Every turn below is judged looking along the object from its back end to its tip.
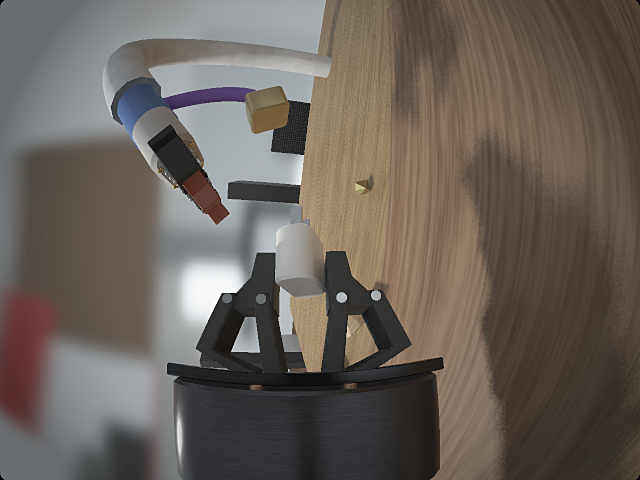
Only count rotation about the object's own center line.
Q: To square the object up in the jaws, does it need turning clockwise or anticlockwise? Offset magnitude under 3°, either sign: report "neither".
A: Clockwise
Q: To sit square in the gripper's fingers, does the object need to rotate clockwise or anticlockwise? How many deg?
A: Clockwise, 19.3°
